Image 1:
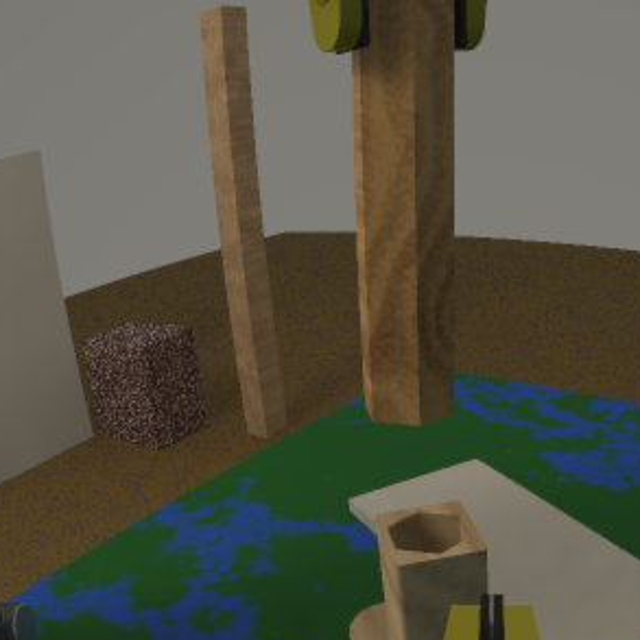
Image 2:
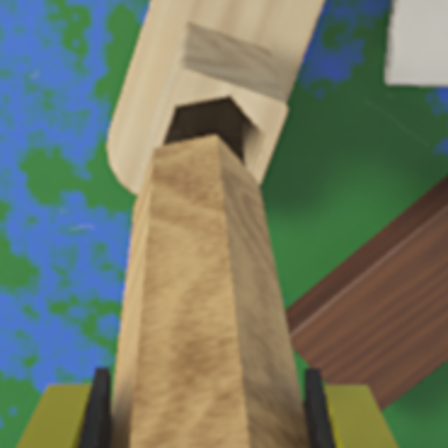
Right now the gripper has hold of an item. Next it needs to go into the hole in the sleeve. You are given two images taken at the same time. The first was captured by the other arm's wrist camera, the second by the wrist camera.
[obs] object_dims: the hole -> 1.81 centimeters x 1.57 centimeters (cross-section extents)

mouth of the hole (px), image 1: (428, 531)
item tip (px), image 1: (409, 408)
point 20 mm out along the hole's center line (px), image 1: (423, 442)
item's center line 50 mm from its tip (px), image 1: (402, 139)
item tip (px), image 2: (196, 192)
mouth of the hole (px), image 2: (212, 147)
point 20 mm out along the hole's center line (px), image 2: (212, 180)
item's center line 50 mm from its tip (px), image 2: (201, 345)
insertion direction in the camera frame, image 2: [0.02, -0.35, 0.94]
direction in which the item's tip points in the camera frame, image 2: [0.00, -0.38, 0.93]
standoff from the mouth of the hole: 28 mm
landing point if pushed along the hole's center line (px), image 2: (198, 144)
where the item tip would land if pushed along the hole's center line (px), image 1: (418, 533)

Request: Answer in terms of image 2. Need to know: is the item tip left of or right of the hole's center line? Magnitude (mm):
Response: left, 2 mm

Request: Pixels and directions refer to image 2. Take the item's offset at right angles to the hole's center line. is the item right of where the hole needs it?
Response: no

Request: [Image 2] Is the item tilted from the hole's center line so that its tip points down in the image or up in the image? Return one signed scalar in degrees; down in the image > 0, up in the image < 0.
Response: -1.5

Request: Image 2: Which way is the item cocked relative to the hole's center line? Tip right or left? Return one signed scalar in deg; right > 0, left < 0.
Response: -1.4

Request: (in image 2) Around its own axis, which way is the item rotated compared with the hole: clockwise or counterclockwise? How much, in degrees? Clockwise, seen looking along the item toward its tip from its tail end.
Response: counterclockwise, 0.5°

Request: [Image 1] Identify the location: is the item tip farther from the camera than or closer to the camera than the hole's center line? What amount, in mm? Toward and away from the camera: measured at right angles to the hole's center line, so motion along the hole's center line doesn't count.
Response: closer, 1 mm
